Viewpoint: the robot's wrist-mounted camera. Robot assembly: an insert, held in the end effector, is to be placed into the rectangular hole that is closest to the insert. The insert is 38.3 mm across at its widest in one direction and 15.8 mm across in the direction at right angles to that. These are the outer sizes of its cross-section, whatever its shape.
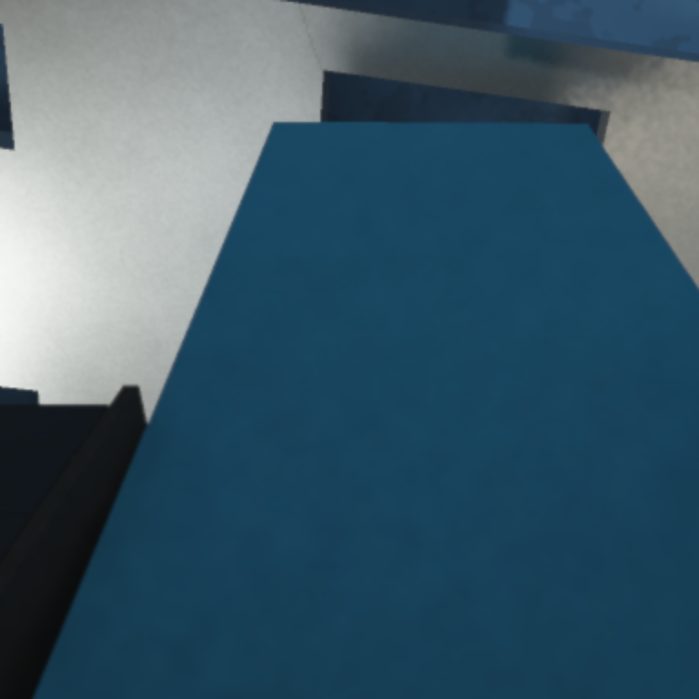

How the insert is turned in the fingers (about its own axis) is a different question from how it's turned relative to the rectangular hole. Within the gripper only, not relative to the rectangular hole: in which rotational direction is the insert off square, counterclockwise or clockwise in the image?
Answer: Clockwise
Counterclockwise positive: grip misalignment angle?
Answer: -2.8°
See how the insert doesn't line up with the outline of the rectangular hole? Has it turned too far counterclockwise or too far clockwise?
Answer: counterclockwise
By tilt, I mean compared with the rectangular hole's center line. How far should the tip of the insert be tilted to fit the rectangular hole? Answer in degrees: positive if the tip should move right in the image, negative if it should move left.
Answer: +6.8°
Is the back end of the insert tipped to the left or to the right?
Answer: right
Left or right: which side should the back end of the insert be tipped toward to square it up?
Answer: Left
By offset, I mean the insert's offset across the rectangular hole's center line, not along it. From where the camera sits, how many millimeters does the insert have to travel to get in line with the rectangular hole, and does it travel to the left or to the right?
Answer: 3.0 mm, to the right
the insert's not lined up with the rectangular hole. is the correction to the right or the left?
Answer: to the right
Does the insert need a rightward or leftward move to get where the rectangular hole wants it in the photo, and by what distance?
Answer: Rightward, 3.0 mm
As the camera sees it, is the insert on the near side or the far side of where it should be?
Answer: the near side
